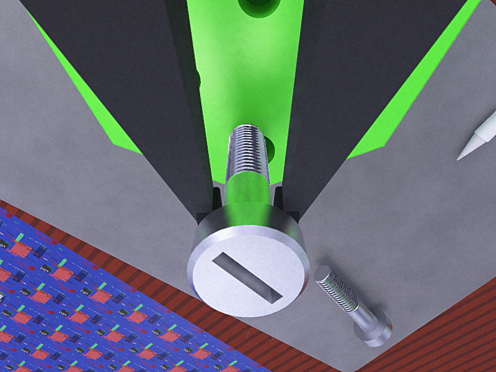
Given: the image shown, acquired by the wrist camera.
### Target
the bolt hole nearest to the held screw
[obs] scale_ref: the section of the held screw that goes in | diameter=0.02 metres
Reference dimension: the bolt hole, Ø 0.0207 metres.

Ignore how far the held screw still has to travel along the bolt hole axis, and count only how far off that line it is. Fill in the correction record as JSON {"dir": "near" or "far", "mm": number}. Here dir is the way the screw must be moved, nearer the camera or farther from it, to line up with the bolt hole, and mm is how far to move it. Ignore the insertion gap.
{"dir": "far", "mm": 8.4}
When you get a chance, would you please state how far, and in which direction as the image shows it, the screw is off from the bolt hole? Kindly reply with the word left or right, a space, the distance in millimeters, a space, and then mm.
left 5.7 mm
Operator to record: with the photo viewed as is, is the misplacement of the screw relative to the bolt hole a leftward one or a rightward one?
Leftward
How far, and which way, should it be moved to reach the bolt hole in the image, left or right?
5.7 mm right
